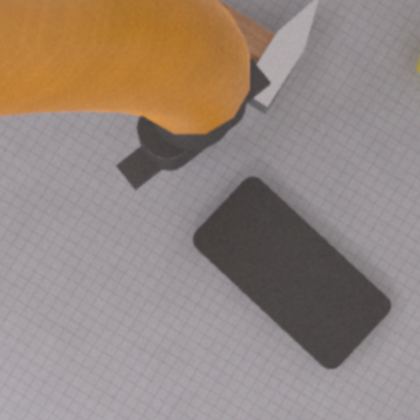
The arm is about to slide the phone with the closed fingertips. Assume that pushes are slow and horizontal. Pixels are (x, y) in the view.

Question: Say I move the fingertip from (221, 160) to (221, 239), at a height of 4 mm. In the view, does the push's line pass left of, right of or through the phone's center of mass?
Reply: Left of it

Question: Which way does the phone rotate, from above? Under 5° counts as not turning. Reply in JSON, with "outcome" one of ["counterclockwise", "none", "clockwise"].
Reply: {"outcome": "counterclockwise"}
